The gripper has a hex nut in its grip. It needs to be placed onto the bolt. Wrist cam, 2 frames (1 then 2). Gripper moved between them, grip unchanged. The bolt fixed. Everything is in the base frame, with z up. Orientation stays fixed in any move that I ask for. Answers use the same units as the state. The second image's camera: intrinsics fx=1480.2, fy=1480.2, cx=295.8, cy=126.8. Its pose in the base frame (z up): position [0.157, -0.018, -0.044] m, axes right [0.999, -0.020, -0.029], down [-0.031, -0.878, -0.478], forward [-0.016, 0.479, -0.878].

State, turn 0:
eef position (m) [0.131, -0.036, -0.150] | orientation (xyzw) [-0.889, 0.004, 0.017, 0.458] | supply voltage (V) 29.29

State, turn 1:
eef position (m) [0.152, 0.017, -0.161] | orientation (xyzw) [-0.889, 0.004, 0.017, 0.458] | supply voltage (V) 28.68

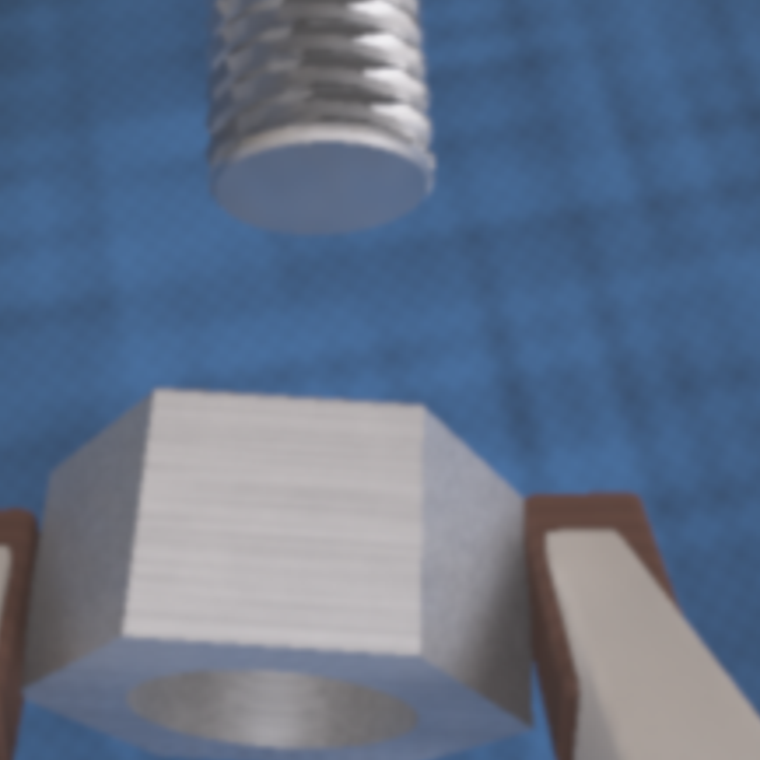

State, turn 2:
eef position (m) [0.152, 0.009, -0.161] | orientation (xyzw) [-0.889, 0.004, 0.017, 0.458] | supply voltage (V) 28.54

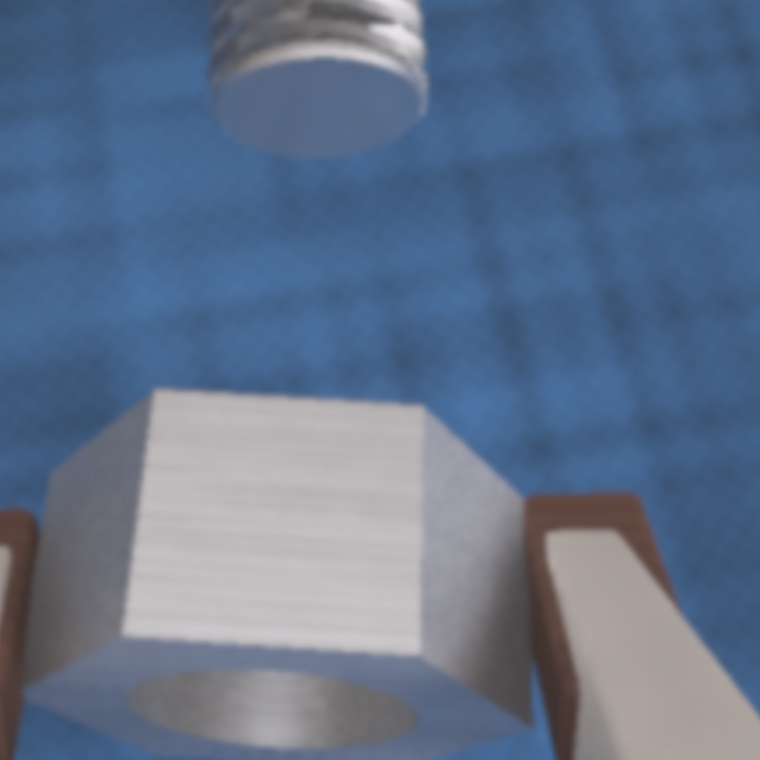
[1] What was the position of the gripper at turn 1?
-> [0.152, 0.017, -0.161]

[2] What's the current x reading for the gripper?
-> 0.152

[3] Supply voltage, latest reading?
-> 28.54 V
